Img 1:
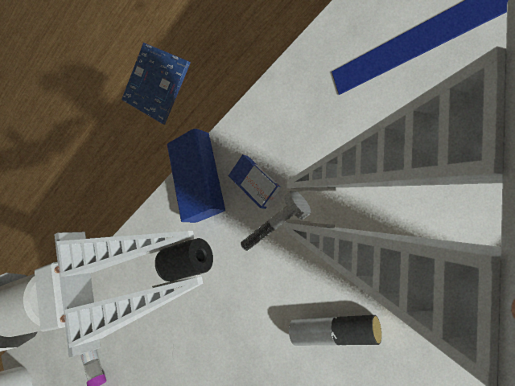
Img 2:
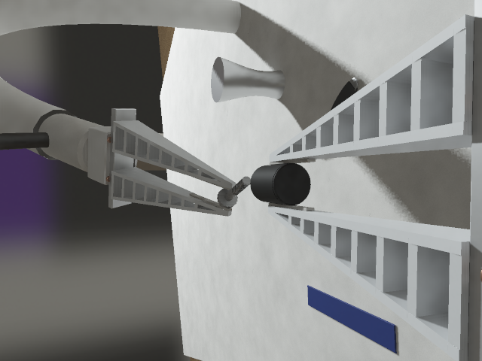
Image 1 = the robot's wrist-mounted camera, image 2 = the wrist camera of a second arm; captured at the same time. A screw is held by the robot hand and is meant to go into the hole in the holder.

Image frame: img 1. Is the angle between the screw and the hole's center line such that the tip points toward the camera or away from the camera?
toward

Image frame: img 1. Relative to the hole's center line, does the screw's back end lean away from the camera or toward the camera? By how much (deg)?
2 deg away

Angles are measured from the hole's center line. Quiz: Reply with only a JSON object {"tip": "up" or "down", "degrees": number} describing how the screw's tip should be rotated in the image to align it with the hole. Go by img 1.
{"tip": "up", "degrees": 19}

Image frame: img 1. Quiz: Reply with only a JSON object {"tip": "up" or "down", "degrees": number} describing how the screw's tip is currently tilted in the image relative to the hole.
{"tip": "down", "degrees": 19}
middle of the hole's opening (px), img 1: (201,255)
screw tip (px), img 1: (244,246)
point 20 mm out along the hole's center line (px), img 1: (229,247)
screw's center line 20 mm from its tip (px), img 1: (271,224)
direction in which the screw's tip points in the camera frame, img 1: [-0.69, 0.59, 0.42]
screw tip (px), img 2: (247,180)
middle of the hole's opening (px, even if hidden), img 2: (267,183)
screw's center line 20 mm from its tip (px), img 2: (235,190)
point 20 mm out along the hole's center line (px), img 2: (252,183)
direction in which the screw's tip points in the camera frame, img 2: [0.35, -0.32, -0.88]
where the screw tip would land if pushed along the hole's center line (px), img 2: (267,180)
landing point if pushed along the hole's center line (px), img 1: (202,257)
